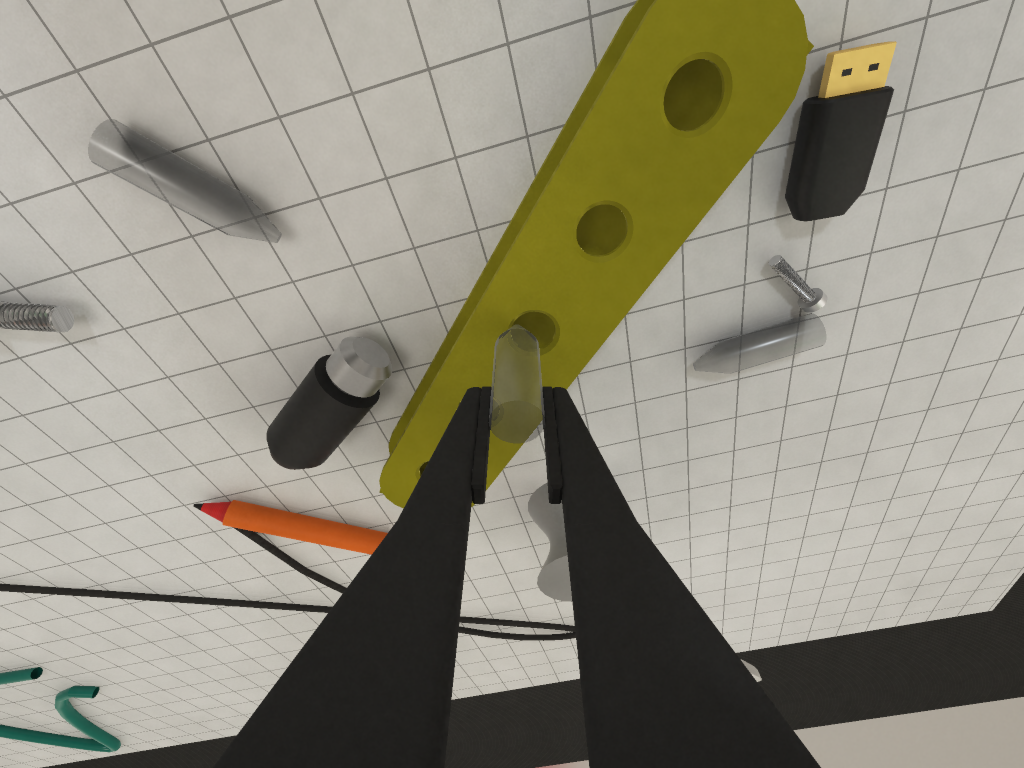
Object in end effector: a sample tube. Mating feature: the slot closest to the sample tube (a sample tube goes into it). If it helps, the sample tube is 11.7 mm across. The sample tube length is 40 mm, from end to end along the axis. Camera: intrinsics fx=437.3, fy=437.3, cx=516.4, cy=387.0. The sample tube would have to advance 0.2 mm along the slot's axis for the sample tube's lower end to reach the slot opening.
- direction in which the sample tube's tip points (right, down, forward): [0.00, -0.59, 0.81]
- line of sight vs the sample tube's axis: 29 deg
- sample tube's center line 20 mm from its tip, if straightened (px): [521, 368]
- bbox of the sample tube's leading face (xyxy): [511, 324, 522, 333]
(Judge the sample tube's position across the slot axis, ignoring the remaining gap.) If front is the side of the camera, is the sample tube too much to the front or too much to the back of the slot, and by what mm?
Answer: Too much to the front, 2.5 mm.
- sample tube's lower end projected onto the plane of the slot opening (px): [516, 328]
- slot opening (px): [533, 334]
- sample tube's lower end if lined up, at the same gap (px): [533, 334]
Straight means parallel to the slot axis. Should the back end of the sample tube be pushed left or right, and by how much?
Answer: Right, 3°
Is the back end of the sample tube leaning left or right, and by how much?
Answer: Left, 3°
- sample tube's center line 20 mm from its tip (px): [516, 368]
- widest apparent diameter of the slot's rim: 45 px
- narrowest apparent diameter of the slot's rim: 39 px
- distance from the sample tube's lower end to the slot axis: 5.1 mm
